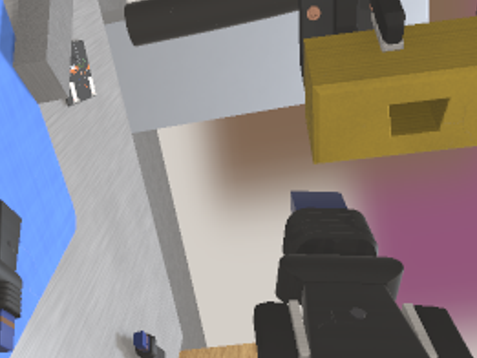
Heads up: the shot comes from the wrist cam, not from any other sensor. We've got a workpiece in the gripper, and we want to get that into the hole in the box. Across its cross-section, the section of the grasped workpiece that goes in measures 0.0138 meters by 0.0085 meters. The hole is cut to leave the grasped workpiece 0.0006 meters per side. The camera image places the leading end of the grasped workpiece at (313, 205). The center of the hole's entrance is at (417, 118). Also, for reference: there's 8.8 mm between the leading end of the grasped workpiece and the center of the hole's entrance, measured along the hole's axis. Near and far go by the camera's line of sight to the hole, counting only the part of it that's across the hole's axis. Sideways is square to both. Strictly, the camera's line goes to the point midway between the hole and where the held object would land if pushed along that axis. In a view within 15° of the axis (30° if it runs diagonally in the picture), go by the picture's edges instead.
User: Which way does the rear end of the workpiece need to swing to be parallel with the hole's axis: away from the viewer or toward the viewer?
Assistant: Away
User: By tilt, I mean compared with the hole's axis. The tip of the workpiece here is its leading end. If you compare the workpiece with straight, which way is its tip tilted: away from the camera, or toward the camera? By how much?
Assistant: Away from the camera, 14 degrees
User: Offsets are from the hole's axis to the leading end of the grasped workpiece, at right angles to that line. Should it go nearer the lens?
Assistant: Yes
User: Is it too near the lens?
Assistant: No
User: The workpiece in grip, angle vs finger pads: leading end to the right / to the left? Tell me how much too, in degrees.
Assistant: 0 deg
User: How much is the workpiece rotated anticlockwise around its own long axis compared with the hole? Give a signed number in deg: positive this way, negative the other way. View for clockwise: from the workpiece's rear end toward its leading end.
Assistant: -10
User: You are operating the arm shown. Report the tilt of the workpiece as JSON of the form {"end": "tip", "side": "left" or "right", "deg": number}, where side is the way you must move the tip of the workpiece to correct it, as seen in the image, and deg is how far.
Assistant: {"end": "tip", "side": "right", "deg": 6}
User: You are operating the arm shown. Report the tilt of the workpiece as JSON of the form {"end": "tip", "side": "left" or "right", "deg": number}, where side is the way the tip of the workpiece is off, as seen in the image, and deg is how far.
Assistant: {"end": "tip", "side": "left", "deg": 6}
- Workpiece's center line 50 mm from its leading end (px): (348, 308)
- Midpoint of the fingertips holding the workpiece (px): (348, 311)
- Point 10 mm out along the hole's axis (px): (425, 141)
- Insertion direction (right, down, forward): [0.00, -0.78, 0.62]
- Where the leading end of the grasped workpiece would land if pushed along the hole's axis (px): (309, 184)
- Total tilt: 15 deg
